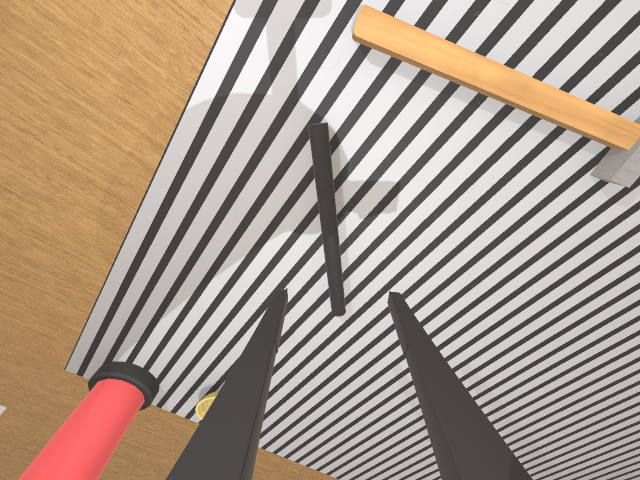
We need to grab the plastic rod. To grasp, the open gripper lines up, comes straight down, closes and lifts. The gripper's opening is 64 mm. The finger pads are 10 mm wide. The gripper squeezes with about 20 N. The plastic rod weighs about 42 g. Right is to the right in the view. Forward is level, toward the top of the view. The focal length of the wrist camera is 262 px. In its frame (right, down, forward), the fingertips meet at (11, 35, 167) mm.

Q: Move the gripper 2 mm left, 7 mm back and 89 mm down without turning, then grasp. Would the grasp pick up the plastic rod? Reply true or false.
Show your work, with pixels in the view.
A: Open fingertips: (297, 240) and (365, 241)
Their height above the table: 26 mm
Way in: clear.
Between the pads: nothing. They close 9 mm short of it.
Answer: false

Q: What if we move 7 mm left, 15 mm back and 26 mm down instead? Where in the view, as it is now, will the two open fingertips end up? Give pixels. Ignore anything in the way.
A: (284, 287) and (369, 289)

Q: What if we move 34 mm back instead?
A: (290, 333) and (382, 336)
